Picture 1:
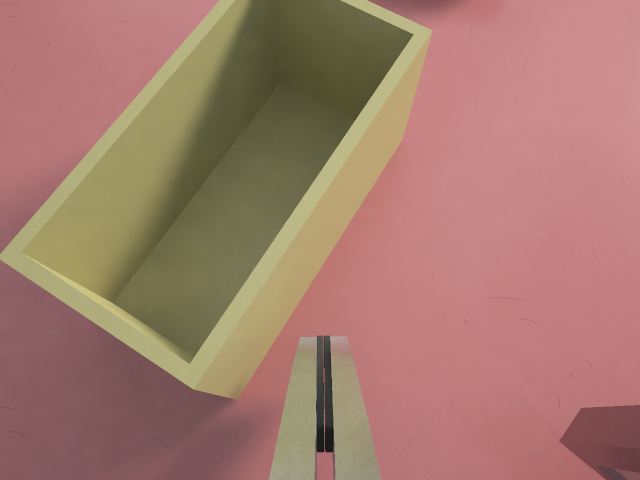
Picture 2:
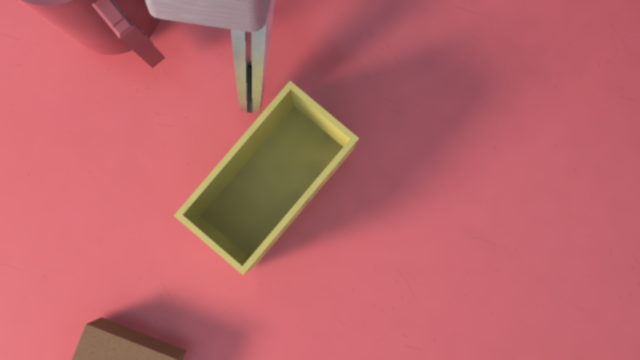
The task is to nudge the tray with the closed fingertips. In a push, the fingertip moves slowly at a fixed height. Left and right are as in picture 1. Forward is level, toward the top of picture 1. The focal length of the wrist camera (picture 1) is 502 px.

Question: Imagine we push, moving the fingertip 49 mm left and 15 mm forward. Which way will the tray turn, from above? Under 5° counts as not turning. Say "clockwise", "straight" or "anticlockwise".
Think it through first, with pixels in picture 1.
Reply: The push goes from [323, 346] to [172, 300].
In picture 1, it goes mostly left.
The center of mass is at [251, 190]. Projected to the push's height, it's at [254, 202].
The push's line passes below the center of mass.
Pushing left, below the center of mass, turns it clockwise.
Answer: clockwise
